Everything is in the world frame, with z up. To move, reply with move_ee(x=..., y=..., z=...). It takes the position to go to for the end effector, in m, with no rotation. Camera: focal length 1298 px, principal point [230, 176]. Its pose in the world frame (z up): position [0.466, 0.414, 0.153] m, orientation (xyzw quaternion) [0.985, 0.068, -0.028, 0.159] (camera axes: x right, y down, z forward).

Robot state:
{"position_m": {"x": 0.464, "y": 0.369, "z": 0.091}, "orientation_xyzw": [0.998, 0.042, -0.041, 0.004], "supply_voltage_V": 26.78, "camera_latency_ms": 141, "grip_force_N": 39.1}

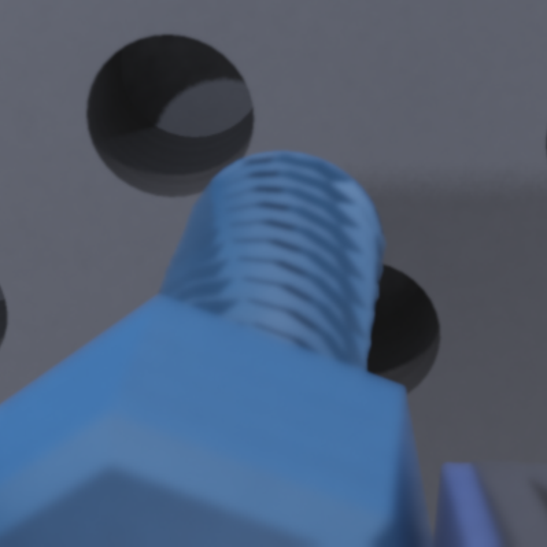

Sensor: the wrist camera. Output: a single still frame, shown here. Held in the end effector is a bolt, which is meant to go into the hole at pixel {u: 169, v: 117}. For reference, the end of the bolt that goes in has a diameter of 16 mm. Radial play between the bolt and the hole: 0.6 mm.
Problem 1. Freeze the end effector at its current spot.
move_ee(x=0.464, y=0.369, z=0.091)
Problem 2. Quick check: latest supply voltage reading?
26.78 V
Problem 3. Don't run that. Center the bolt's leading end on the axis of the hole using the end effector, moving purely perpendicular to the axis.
move_ee(x=0.451, y=0.369, z=0.091)
